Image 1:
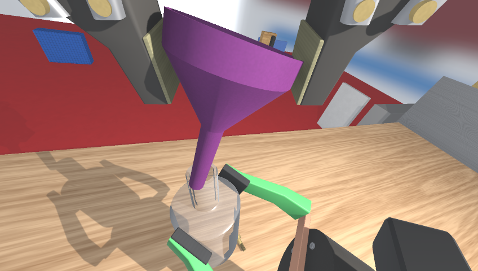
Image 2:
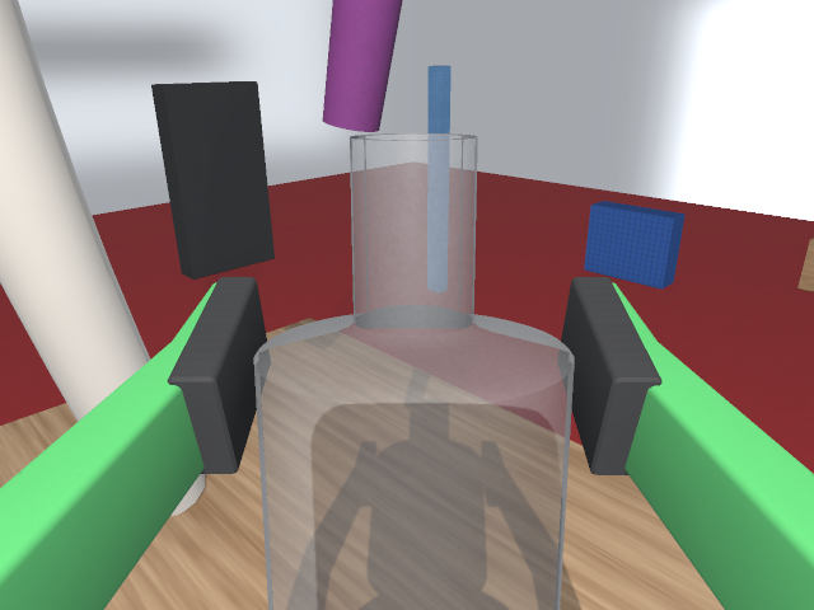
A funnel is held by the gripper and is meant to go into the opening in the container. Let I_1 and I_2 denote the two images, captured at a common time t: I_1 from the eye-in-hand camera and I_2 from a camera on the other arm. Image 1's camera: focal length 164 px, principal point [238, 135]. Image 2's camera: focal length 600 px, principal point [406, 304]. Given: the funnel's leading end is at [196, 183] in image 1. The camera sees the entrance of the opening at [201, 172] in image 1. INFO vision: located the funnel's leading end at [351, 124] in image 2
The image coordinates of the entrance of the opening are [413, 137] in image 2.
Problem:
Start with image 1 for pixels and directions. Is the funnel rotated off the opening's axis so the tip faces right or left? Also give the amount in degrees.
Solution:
Left, 16.7°

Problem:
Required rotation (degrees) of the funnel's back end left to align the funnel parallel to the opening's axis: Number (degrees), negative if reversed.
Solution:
+16.7

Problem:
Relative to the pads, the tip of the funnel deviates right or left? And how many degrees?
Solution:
Left, 17.7°

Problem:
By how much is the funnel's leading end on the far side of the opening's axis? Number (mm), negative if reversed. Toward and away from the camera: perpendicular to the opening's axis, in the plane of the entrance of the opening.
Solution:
-9.9

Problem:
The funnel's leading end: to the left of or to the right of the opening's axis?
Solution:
Left

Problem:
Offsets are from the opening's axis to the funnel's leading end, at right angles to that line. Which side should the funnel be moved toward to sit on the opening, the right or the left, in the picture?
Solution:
right
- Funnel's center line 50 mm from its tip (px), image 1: [216, 116]
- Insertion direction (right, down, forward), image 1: [-0.04, 0.80, 0.60]
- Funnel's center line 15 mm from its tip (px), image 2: [364, 26]
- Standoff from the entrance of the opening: 1.8 mm
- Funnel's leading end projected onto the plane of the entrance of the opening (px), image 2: [351, 136]
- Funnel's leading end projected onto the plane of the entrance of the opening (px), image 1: [196, 185]

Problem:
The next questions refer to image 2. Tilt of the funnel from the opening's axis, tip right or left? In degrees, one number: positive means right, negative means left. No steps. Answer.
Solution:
-9.7

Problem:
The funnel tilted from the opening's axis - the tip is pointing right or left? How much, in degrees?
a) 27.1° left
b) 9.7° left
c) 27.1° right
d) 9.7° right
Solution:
b
